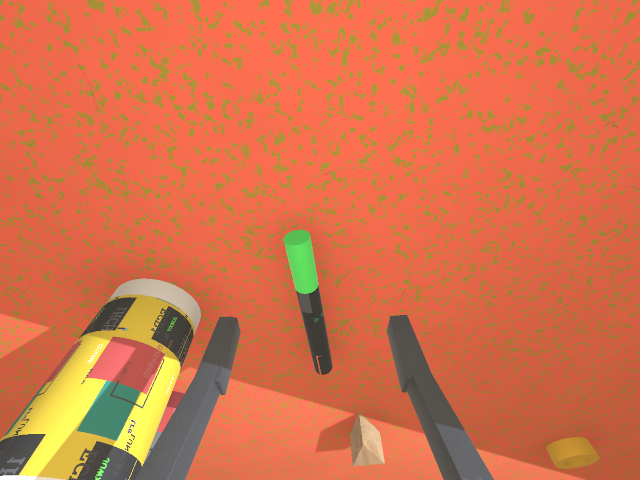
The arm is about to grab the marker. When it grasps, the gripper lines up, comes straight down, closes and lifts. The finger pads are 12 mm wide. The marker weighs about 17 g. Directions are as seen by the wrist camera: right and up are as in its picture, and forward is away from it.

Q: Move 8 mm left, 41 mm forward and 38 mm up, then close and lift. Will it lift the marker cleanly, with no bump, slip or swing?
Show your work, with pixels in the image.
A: Open fingertips: [245, 244] and [360, 244]
Their height above the table: 5 mm
Way in: clear.
The fingers overlap it by 11 mm from their tips.
Width at the pads: 16 mm
Once gripped, the pads press on it about 5° from head-on.
Weight: about 17 g
Center of mass: [312, 313], 62 mm horizontally from the middle of where it's gripped
The pads can hold that.
Answer: Yes
